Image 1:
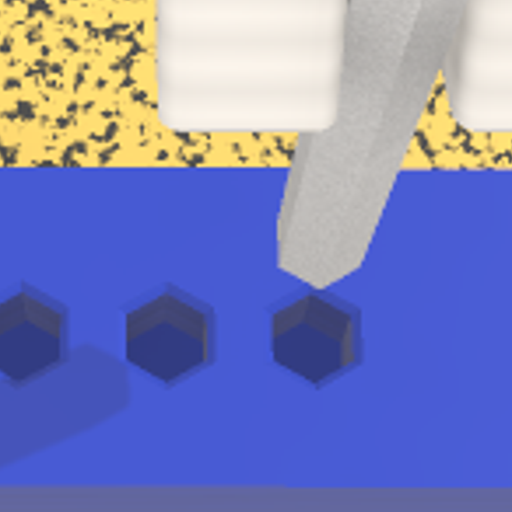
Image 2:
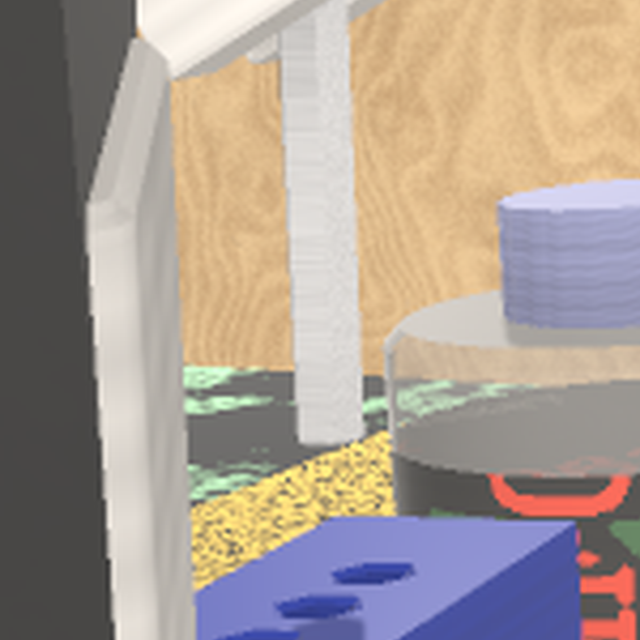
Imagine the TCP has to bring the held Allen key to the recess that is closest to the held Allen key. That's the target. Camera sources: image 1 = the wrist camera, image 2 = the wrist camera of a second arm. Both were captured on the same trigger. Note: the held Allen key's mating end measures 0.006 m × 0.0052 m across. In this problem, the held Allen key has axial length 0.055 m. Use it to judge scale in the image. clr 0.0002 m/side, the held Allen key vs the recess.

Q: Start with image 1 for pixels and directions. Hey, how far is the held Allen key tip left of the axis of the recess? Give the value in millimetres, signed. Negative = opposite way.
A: 1.3
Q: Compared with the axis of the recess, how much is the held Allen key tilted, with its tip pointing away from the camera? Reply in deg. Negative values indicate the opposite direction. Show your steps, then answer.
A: If it were straight, the held Allen key would be seen about 21° from end-on
It's seen about 18° from end-on
Its top leans 21 - 18 = 3° toward the camera, so its tip points away from the camera
So: 3
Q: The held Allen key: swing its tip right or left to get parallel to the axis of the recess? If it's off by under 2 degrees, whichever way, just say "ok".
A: ok
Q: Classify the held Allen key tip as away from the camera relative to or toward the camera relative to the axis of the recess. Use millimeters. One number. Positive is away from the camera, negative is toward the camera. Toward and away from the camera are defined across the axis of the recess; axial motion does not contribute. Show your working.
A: Image 1: tip at (317, 246), recess at (313, 335)
Image 2: tip at (330, 439), recess at (373, 573)
Let g be the gap along the axis, d the offset away from image 1's camera, and s the offset to the right in image 1
s ≈ -1.3 mm
In image 1 it looks 5.6 mm out along the axis: 0.31 g + 0.95 d + 0.02 s = 5.6
In image 2 it looks 10.9 mm out along the axis: 0.97 g + 0.17 d + 0.17 s = 10.9
Solving: g = 11.1 mm, d = 2.3 mm
So: 2.3
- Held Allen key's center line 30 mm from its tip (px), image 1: (375, 66)
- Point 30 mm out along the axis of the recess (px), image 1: (360, 173)
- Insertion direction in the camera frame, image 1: [0.00, 0.49, 0.87]
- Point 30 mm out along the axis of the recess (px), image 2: (342, 194)
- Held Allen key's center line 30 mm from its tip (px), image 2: (313, 44)
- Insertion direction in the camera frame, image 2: [0.08, 0.92, 0.39]
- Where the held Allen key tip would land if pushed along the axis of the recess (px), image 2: (342, 574)
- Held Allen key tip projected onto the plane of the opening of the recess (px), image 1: (303, 299)
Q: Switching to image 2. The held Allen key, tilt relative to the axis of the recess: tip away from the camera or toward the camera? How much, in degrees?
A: Away, 1 degree
